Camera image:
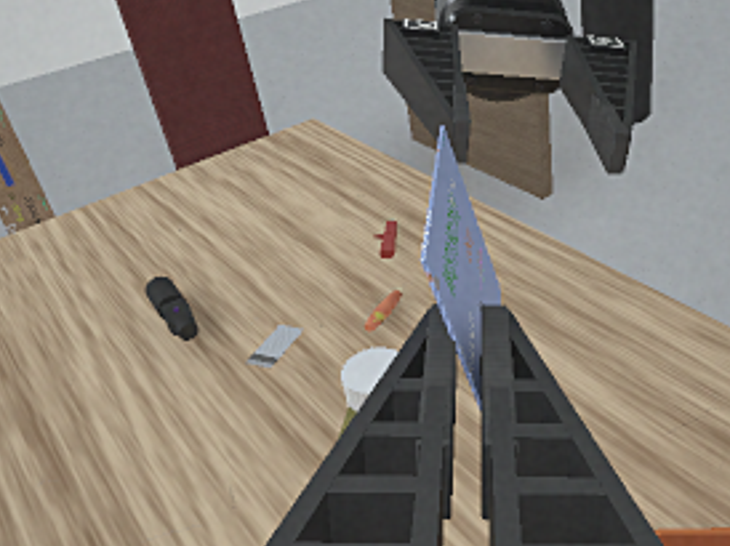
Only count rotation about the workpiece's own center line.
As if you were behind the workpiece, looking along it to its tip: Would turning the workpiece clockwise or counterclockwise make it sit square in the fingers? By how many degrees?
Clockwise, 19 degrees
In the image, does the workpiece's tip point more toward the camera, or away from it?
Away
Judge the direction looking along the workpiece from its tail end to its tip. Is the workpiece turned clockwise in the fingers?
No
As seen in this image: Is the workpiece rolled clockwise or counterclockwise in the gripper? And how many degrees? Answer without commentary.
Counterclockwise, 19 degrees
